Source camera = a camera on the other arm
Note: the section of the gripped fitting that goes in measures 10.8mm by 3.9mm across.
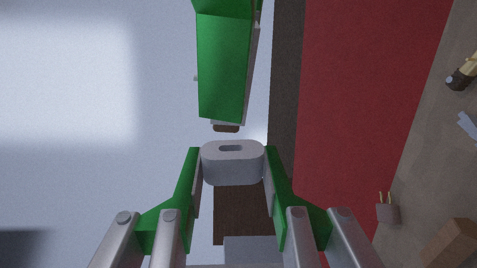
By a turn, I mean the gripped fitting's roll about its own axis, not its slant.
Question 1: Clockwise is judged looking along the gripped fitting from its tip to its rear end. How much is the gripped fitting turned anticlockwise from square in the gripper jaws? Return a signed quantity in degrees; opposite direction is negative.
-13
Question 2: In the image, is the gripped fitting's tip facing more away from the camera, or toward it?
Away
